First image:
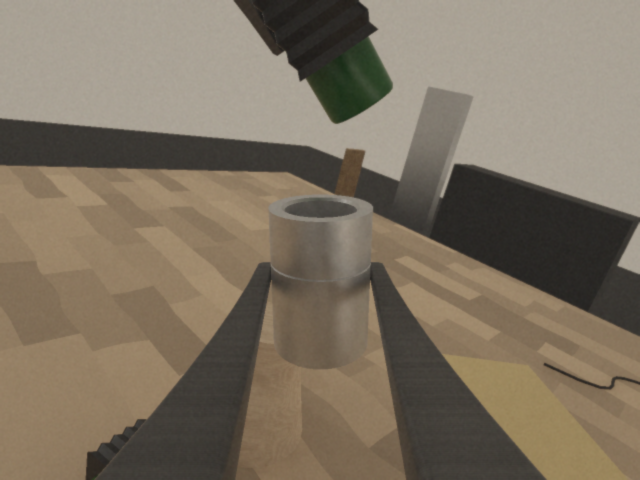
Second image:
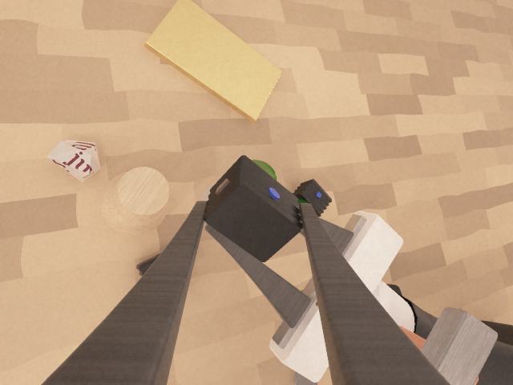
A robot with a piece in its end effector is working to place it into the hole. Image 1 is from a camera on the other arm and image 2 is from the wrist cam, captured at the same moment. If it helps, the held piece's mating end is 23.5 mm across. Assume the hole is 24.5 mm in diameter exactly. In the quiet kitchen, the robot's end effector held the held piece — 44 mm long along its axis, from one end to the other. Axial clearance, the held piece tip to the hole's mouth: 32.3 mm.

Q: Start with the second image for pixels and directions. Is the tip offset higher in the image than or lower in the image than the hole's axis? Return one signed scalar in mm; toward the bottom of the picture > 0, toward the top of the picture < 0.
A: -16.8

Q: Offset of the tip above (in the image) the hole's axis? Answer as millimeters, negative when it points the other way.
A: 16.8

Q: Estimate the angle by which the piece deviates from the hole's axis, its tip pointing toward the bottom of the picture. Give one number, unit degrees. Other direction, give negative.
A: -28

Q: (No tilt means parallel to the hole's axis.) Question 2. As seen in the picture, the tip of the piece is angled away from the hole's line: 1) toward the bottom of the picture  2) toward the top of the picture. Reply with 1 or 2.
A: 2

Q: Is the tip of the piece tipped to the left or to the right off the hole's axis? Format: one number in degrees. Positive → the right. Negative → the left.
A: 15
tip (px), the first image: (362, 105)
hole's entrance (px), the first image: (320, 206)
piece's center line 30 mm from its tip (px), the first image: (314, 19)
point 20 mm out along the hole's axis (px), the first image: (320, 146)
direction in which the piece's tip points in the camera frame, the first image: [0.53, 0.77, 0.35]
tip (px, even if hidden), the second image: (254, 179)
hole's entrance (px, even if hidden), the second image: (238, 208)
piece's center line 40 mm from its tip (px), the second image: (253, 220)
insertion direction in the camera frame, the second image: [-0.29, 0.01, 0.96]
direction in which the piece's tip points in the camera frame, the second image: [0.00, -0.46, 0.89]
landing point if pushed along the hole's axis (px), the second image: (239, 181)
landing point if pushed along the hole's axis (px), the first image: (360, 199)

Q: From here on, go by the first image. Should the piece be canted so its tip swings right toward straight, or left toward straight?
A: Left

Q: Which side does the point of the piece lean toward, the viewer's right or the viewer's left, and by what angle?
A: The viewer's right, 32°
